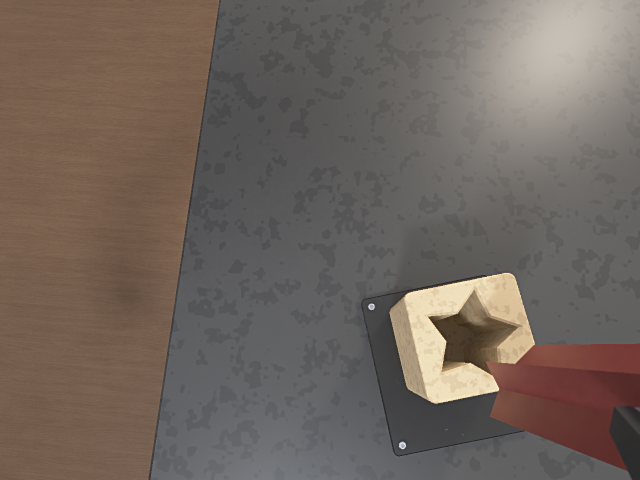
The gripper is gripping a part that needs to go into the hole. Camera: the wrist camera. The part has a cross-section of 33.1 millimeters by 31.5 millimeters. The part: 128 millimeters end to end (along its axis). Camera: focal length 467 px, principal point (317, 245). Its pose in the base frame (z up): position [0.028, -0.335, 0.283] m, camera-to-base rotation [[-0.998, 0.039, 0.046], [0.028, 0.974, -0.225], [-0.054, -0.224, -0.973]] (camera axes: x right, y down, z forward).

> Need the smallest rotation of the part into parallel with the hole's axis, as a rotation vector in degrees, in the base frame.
[1, 3, 0]
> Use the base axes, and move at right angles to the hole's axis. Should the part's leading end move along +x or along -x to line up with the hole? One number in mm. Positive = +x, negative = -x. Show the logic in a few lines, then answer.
Move toward the bottom of the picture ≈ -19.8 mm, along [0.08, 1.00, 0.00]
Move to the far side ≈ -14.0 mm, along [-1.00, 0.08, 0.00]
x: -19.8 × 0.08 + -14.0 × -1.0 = 12.4 mm
Final answer: 12.4
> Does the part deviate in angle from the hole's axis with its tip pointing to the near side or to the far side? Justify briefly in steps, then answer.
Tip at (522, 388)
50 mm back along its center line: (599, 403)
If it were straight, that would be at (588, 401)
The difference has a component of 11.2 px to the far side
At about 3.66 px/mm, that's 11.2 / 3.66 = 3.1 mm
Its rear end leans asin(3.1 / 50) = 4° that way, so its tip points to the near side
Final answer: Near side
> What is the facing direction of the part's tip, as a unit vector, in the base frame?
[0.06, -0.01, -1.00]
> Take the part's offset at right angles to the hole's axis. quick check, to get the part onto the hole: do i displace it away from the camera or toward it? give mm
toward the camera, 14.0 mm
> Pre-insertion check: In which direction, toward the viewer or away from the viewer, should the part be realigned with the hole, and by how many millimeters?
Toward the viewer, 14.0 mm
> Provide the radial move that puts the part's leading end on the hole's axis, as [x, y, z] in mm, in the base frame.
[12.4, -20.8, 0.0]
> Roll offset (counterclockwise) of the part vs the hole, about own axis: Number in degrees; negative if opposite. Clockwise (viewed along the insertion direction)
-11
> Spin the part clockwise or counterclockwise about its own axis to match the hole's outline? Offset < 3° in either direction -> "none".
Counterclockwise
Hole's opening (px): (472, 336)
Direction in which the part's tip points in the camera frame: [-0.01, 0.21, 0.98]
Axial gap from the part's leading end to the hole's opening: 17.4 mm
